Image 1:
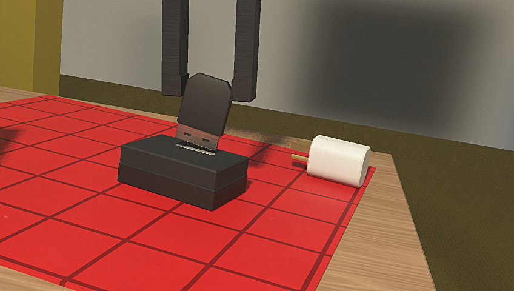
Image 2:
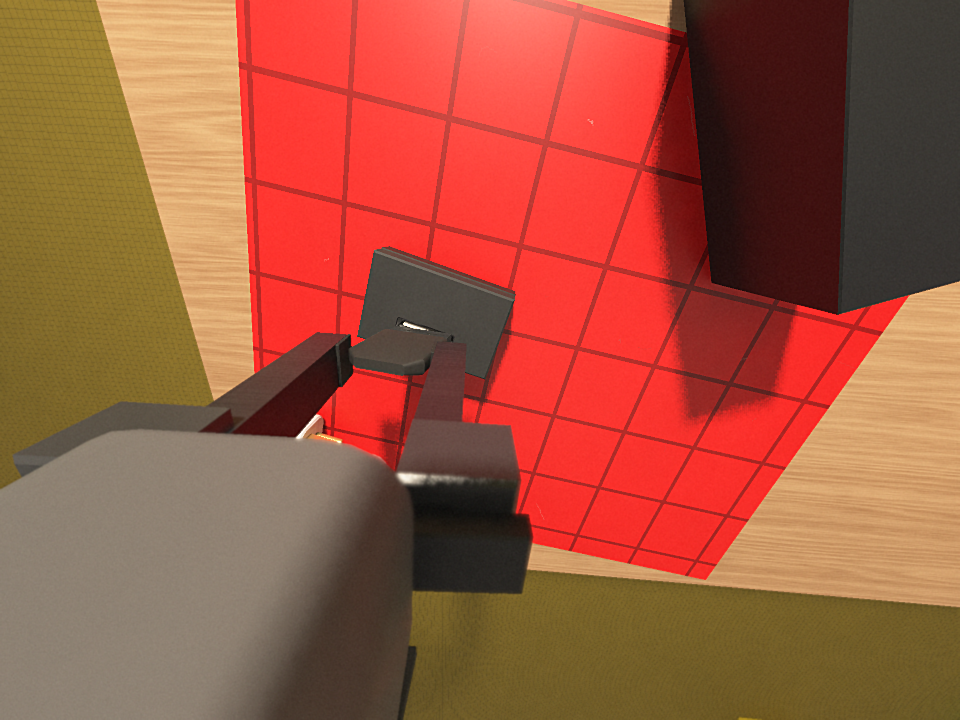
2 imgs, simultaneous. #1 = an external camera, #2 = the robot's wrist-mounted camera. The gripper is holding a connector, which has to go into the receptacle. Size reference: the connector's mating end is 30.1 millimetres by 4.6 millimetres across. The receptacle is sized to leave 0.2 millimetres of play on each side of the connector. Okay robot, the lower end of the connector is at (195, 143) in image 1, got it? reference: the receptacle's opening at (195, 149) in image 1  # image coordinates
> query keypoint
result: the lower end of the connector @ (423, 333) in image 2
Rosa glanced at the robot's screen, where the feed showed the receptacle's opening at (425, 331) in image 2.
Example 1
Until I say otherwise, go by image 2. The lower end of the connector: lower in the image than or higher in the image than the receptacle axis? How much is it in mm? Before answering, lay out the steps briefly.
Tip at (423, 333), receptacle at (425, 331)
Gap along the axis ≈ 4.2 mm
Pushed straight in, it lands at (425, 331)
Its miss has a component of 0.0 px up in the image
Scale that way ≈ 1.84 px/mm
Offset = 0.0 / 1.84 = 0.0 mm
Answer: 0.0 mm
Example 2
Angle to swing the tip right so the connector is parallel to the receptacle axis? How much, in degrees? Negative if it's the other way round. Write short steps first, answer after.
Tip at (423, 333)
30 mm back along its center line: (398, 352)
If it were straight, that would be at (407, 353)
The difference has a component of 9.3 px left
At about 2.27 px/mm, that's 9.3 / 2.27 = 4.1 mm
Its tail end leans asin(4.1 / 30) = 8° that way, so its tip points right
Answer: -8
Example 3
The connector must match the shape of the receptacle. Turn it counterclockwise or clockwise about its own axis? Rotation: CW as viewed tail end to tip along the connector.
Clockwise
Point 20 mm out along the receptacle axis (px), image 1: (198, 121)
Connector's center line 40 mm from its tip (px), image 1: (210, 88)
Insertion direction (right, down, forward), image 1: [-0.14, 0.96, 0.25]
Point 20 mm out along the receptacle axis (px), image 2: (415, 343)
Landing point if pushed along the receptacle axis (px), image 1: (195, 149)
